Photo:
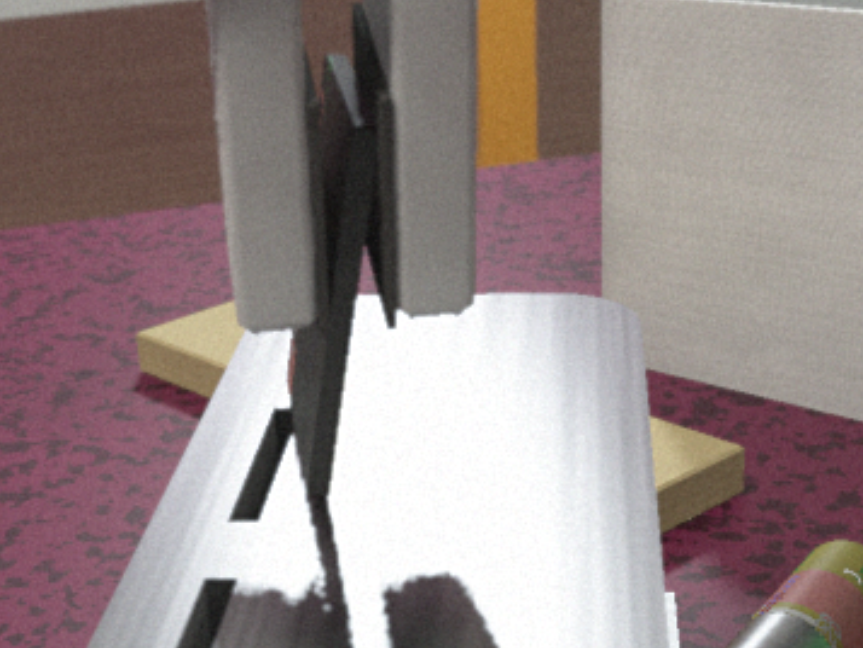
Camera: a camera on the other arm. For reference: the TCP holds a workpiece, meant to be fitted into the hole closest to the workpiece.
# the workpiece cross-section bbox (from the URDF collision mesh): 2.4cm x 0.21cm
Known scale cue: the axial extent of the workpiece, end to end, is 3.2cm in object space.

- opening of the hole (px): (267, 460)
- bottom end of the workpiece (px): (306, 435)

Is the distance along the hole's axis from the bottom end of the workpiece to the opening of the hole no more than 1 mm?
yes
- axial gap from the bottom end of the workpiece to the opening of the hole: 0.8 mm
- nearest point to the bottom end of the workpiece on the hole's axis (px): (266, 452)
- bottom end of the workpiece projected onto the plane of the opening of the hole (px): (307, 443)

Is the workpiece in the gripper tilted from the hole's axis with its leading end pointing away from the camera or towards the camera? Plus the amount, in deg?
away, 2°

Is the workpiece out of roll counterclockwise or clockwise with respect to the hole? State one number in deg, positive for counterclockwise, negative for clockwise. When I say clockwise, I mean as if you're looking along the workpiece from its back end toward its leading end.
13

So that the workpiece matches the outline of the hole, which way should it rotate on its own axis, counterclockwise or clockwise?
clockwise

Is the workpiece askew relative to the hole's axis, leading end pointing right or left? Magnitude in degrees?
left, 10°

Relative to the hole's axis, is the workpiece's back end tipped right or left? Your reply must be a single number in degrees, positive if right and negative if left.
10

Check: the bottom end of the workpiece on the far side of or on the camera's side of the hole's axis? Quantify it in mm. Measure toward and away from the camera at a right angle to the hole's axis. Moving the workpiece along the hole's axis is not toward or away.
far side, 3.1 mm

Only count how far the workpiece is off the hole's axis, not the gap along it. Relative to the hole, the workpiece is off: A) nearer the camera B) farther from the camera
B
